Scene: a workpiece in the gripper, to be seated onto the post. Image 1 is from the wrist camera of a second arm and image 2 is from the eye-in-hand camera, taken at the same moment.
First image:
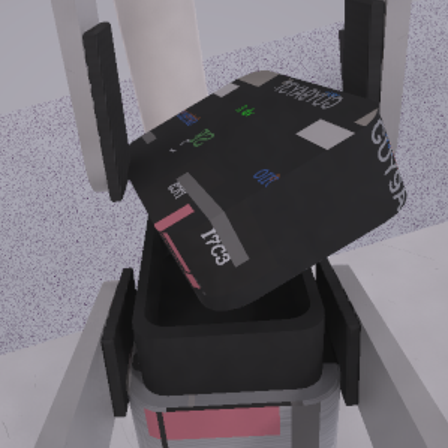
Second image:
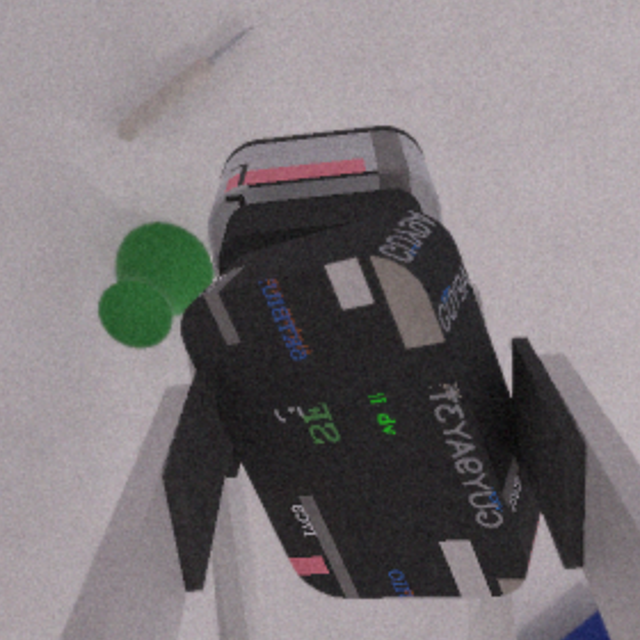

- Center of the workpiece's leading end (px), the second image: [383, 389]
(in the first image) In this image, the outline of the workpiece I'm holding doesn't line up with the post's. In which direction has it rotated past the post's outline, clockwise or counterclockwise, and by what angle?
Counterclockwise, 17°.
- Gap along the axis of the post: 10.6 mm
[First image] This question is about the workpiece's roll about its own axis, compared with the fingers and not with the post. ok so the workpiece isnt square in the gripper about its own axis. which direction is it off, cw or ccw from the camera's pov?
ccw
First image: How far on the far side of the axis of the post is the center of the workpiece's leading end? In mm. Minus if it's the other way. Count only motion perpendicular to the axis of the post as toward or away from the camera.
1.3
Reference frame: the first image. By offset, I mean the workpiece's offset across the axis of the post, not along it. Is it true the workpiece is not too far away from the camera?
No
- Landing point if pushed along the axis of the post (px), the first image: [257, 247]
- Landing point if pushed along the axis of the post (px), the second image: [379, 356]
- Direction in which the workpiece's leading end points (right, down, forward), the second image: [0.40, -0.46, 0.79]
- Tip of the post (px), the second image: [335, 365]
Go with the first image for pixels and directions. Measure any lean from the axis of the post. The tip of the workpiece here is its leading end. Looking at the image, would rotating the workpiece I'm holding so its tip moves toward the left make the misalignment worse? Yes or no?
No
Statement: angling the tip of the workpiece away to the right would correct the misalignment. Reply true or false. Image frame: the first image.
false
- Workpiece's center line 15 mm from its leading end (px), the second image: [354, 442]
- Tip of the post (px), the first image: [222, 252]
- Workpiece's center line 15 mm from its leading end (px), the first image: [225, 142]
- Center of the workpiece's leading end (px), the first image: [256, 204]
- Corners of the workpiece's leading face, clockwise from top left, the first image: [147, 207], [282, 126], [427, 198], [214, 326]
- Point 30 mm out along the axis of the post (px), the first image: [211, 118]
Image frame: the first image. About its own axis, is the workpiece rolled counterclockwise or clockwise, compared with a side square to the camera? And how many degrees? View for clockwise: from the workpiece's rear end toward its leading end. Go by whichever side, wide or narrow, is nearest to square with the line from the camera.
Counterclockwise, 10°
